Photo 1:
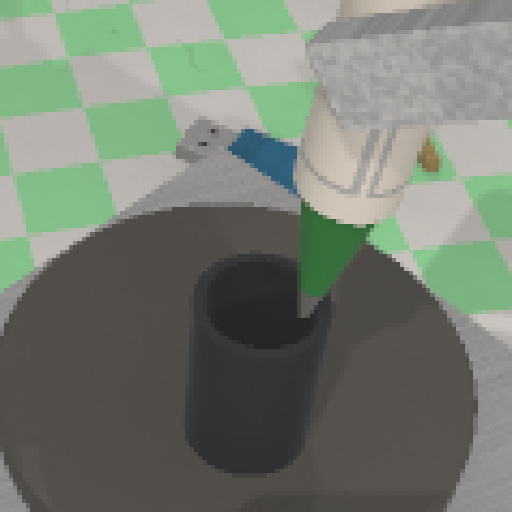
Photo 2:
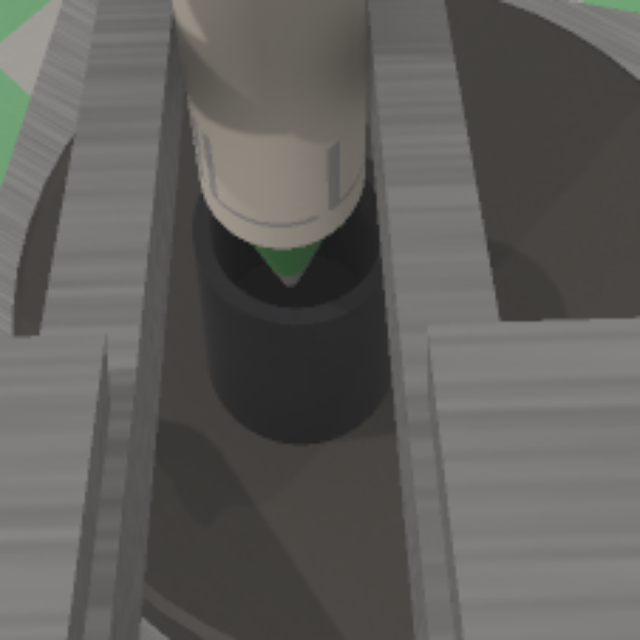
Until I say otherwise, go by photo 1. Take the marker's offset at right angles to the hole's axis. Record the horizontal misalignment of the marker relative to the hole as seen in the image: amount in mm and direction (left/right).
5.3 mm right

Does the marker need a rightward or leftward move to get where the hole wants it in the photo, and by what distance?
Leftward, 5.3 mm

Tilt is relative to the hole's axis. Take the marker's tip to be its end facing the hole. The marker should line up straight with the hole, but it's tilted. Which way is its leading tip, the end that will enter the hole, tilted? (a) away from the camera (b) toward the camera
a

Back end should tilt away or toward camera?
away

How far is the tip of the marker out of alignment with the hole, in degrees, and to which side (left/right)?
6 degrees, left

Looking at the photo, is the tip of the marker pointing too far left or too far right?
It's pointing too far left.

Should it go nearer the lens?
No

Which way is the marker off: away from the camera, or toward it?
toward
